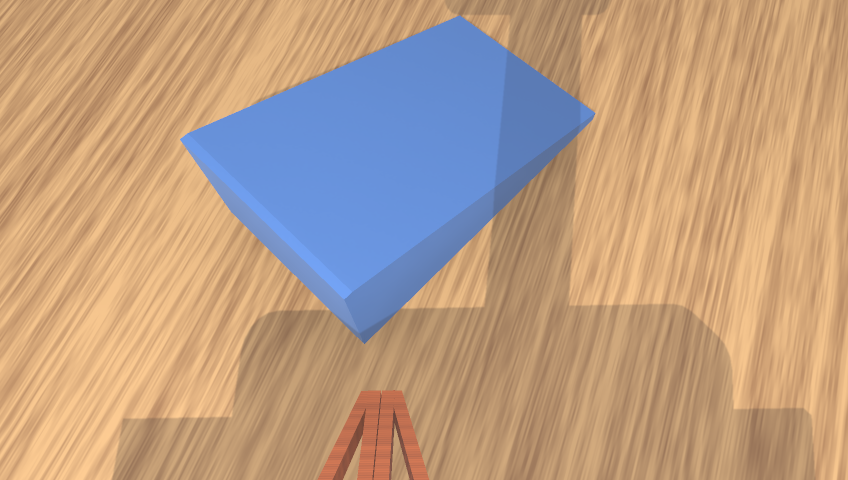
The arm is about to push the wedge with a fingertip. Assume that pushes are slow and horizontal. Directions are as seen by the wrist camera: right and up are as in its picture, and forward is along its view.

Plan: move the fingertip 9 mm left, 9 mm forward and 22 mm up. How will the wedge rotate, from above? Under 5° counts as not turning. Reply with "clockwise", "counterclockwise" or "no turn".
clockwise

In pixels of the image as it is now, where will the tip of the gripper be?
(344, 285)

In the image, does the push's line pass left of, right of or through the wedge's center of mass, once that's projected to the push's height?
Left of it
